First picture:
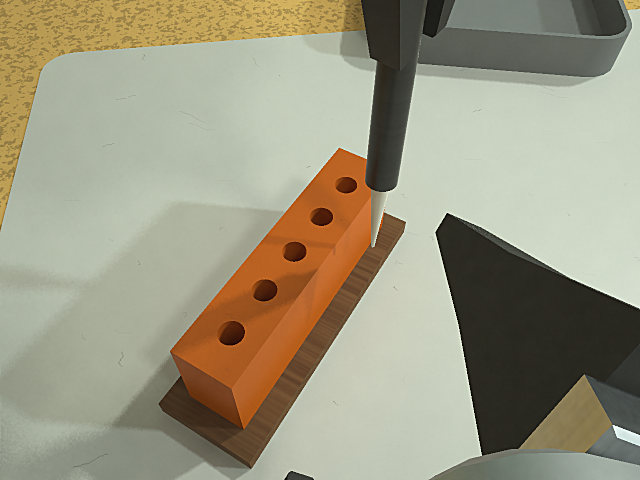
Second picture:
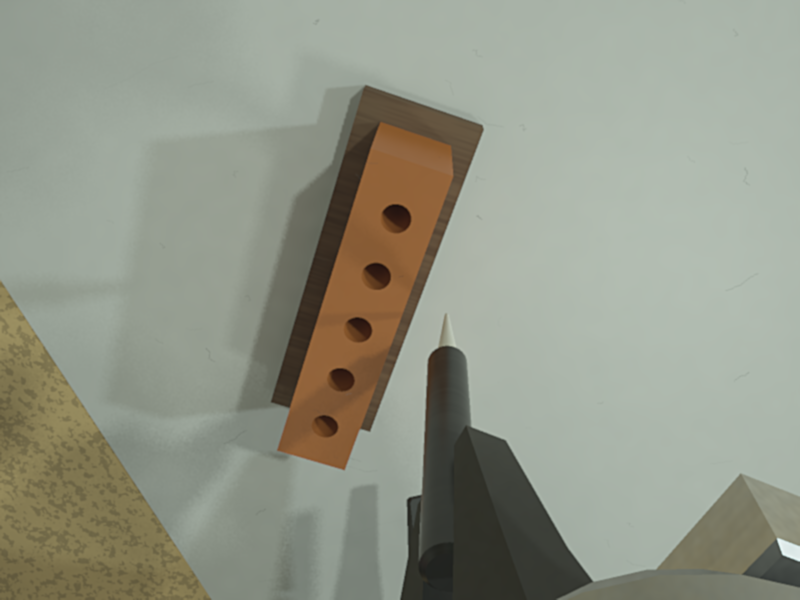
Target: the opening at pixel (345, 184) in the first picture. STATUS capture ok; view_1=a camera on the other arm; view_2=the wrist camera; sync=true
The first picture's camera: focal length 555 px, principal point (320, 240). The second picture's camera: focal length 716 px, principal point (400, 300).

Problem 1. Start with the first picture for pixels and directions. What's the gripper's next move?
Tilt the gripped dispenser's back end 3.1° towards the camera, pivoting on its leading end. Move the gripped dispenser 10.1 mm left and 25.5 mm away from the camera. Then guide it straight in.
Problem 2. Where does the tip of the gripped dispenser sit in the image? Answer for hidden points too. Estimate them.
(372, 245)
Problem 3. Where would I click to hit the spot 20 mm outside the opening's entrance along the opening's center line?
(349, 139)
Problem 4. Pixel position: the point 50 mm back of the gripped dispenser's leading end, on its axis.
(391, 106)
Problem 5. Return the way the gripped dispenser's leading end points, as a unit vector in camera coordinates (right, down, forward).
[-0.01, 0.65, 0.76]
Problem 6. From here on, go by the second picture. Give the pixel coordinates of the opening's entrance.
(396, 218)
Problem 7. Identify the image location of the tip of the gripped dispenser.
(446, 315)
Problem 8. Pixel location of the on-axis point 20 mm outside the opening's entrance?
(391, 248)
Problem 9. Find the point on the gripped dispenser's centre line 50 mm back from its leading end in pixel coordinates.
(447, 420)
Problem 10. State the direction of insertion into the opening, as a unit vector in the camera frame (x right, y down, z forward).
[0.05, -0.42, 0.91]
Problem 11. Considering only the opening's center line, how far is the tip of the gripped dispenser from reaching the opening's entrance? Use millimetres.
2.1 mm
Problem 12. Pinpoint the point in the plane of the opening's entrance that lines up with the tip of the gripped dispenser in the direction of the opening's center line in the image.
(446, 311)
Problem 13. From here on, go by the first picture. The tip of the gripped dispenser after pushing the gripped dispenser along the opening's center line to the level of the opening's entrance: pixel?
(372, 250)
